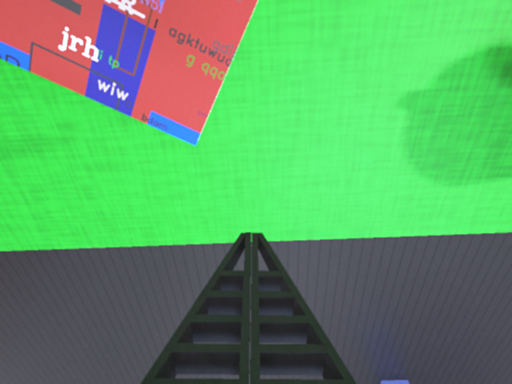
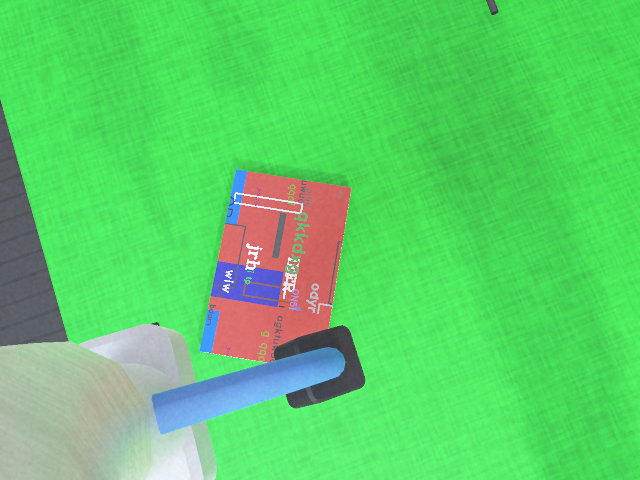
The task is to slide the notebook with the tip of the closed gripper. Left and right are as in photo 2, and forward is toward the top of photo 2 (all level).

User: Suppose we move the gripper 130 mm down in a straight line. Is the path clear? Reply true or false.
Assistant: false
